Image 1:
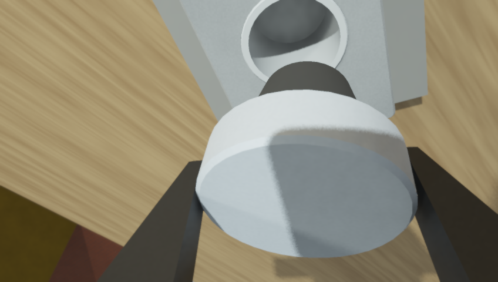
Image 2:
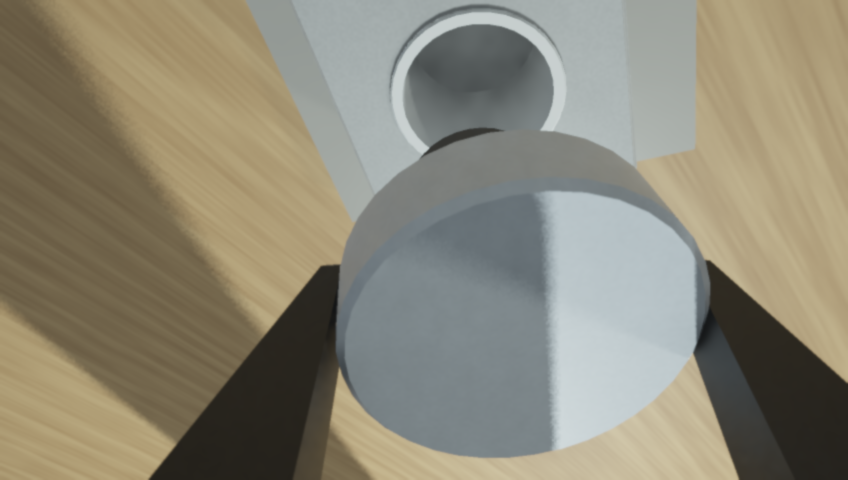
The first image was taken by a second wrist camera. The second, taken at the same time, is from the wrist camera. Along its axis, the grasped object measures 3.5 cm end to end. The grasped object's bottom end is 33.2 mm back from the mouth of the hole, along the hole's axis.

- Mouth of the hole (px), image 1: (293, 43)
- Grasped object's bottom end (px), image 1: (306, 97)
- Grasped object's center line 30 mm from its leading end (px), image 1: (301, 190)
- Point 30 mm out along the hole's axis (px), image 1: (300, 91)
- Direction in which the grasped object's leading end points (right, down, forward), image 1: [0.15, -0.73, 0.66]
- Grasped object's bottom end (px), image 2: (476, 193)
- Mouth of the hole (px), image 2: (477, 99)
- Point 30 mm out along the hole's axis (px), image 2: (483, 182)
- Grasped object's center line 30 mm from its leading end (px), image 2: (515, 316)
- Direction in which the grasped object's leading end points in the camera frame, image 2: [-0.08, -0.56, 0.82]
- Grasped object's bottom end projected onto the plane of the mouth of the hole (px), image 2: (471, 98)
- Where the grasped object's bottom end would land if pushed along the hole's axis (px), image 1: (297, 43)
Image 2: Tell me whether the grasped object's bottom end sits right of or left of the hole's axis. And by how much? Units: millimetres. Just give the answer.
Left, 1 mm
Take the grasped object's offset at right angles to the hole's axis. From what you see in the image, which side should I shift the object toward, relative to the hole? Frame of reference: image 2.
The right
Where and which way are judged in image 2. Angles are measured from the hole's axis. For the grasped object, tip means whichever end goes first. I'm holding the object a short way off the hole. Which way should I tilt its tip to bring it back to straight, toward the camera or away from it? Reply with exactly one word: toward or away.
toward
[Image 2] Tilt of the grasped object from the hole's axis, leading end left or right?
Left
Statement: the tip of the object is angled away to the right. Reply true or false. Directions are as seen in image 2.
false
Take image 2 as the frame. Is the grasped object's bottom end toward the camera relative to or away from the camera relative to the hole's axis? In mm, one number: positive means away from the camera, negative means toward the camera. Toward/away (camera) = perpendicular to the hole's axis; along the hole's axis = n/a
0
